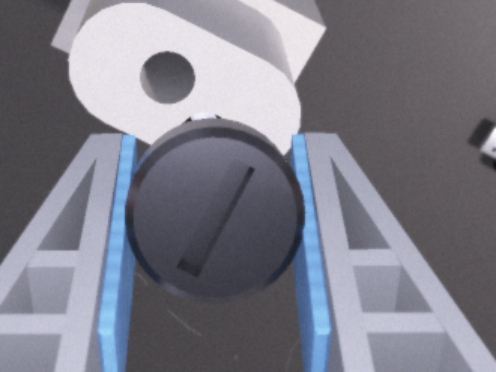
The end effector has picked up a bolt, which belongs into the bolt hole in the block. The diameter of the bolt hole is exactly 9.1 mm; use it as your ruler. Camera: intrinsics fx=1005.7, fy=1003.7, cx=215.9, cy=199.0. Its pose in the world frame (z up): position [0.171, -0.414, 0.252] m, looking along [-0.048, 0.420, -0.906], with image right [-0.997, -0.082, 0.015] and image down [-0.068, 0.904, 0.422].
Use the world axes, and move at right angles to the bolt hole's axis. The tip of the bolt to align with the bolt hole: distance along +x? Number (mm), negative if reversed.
+5.8
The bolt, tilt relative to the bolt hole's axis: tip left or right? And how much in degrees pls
0.0°
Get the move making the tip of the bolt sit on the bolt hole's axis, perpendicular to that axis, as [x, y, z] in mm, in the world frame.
[5.8, 2.4, 0.0]
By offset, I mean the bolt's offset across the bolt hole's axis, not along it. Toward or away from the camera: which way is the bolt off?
Toward the camera
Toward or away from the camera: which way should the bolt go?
Away from the camera
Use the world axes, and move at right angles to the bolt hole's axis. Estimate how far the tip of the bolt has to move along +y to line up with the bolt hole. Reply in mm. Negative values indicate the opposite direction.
+2.4
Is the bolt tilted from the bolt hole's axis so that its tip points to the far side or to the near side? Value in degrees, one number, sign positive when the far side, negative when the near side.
+14.5
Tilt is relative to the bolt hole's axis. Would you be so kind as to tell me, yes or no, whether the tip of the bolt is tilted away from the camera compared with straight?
Yes
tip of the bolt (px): (205, 140)
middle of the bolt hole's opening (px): (167, 78)
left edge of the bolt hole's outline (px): (139, 76)
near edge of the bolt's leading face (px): (206, 112)
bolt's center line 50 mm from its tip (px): (214, 214)
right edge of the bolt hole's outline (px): (195, 79)
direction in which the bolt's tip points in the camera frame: [-0.03, -0.18, 0.98]
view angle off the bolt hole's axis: 18.2°
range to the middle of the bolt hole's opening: 16.6 cm
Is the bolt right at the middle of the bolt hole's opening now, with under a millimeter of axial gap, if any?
no
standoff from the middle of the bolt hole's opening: 32.8 mm
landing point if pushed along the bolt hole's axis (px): (204, 66)
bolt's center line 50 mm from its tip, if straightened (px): (208, 348)
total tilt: 14.5°
